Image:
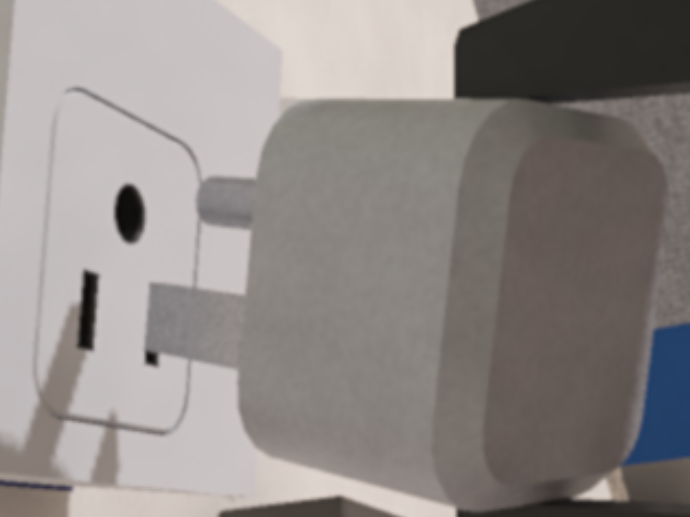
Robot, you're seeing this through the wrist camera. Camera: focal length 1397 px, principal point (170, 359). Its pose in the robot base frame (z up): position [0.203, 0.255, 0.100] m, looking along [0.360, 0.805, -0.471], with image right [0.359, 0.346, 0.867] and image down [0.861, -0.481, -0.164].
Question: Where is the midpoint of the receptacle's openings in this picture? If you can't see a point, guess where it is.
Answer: (126, 270)
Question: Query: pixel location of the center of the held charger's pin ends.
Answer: (204, 262)
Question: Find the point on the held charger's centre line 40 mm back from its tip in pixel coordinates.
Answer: (574, 313)
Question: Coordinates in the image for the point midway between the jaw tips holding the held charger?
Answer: (461, 302)
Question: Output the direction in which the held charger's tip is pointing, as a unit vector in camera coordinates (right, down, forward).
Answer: [-0.67, -0.14, 0.73]
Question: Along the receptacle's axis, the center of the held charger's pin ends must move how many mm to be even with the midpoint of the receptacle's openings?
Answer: 11.4 mm
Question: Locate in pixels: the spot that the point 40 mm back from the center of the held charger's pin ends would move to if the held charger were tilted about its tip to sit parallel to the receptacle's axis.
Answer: (640, 248)
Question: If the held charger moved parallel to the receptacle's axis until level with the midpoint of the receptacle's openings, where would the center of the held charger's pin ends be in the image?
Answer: (103, 265)
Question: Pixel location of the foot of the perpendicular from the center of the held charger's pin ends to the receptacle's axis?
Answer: (225, 267)
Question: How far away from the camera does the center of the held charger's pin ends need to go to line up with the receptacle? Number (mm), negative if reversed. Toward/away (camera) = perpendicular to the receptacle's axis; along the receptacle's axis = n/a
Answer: +4.2
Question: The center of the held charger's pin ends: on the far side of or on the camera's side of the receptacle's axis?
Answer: camera's side
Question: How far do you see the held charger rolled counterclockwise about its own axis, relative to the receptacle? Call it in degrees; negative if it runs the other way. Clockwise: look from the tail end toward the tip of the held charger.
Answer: +10
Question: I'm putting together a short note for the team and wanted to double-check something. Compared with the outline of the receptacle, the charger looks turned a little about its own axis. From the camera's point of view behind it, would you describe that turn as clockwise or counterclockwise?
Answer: Counterclockwise
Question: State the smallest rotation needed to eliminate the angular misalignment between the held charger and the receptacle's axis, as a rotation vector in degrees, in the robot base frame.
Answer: [-19, 1, 3]
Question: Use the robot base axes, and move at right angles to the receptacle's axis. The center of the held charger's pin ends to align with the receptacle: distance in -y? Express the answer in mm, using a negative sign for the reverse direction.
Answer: -3.6
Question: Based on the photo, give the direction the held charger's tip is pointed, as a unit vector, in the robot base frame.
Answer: [-0.10, 0.43, -0.90]
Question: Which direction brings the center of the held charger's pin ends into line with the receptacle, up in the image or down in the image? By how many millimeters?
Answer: down, 0.6 mm
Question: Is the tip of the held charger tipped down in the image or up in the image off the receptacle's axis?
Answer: up
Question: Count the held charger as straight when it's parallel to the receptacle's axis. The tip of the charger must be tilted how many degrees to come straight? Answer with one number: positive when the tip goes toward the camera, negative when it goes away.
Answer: +18°
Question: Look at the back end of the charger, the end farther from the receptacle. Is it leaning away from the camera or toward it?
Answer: Toward it
